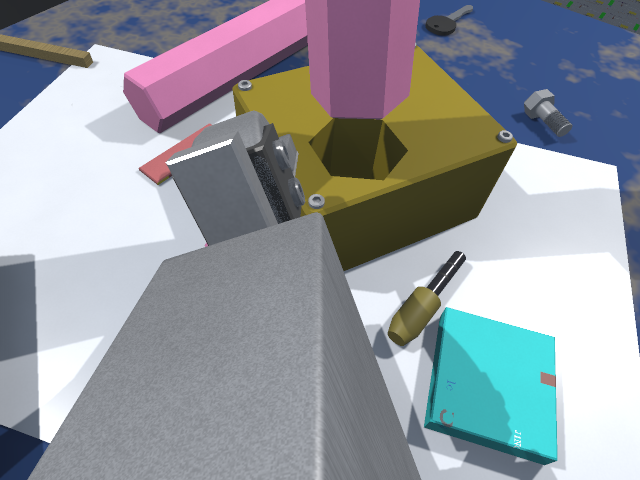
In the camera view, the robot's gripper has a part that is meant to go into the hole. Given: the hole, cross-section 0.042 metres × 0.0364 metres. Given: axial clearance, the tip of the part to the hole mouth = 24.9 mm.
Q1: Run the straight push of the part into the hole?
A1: No. Swing the part's rear end 6° right and 7° to the near side, pivoting on its tip. Twist it 3° counterclockwise, as seen from its rear end. Move the part 2.4 mm right. Then guide it straight in.
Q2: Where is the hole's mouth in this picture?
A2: (358, 146)
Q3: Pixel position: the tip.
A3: (359, 97)
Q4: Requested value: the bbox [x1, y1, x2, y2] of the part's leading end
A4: [317, 78, 402, 119]
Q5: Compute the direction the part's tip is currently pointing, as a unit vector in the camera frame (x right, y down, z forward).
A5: [0.04, 0.68, 0.73]
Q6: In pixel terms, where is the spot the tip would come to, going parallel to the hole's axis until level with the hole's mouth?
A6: (352, 147)
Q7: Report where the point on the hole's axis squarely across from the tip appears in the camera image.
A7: (366, 96)
